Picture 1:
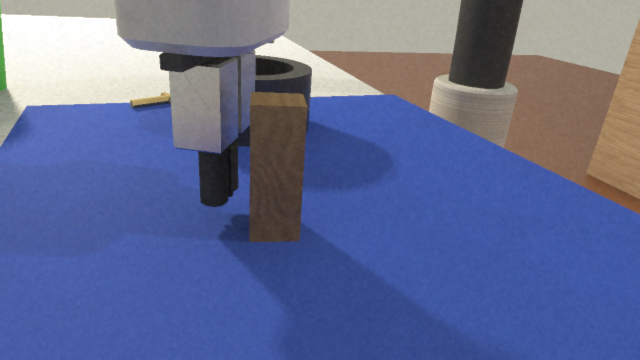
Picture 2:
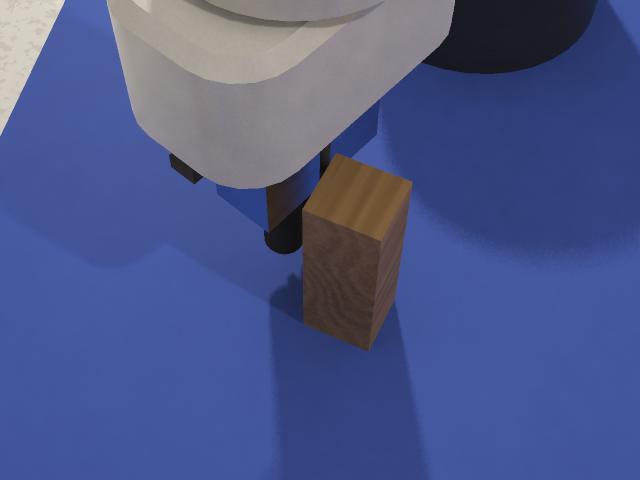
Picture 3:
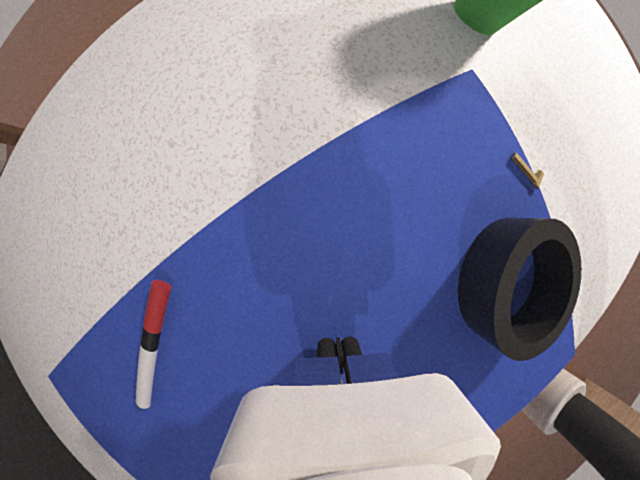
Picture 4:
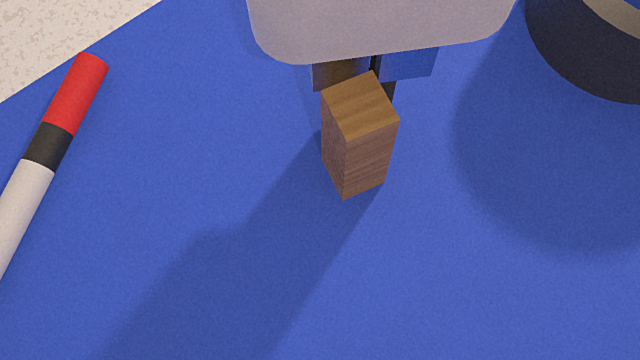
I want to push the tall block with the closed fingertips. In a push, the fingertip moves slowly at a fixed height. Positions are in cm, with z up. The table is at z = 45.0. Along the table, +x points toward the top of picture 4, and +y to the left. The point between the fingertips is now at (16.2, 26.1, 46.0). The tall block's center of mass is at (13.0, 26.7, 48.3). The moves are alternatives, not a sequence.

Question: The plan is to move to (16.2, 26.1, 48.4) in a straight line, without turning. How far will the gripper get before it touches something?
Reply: All the way

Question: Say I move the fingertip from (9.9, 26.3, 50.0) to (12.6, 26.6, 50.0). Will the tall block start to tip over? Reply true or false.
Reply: true

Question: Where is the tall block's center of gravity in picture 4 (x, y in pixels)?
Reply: (355, 141)

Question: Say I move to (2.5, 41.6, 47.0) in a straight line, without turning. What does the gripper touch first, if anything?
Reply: The tall block

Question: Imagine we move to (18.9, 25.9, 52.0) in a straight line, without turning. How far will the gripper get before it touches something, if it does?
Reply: All the way
